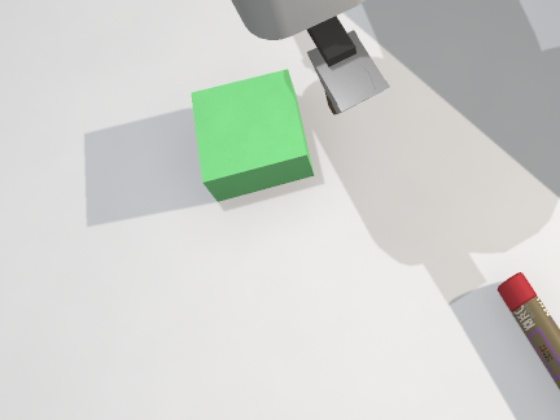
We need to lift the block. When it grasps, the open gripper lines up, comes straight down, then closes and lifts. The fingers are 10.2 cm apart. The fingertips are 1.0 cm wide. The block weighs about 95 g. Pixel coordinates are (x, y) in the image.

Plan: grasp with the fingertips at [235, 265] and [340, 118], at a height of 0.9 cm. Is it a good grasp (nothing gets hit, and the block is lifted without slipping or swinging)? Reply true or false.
false
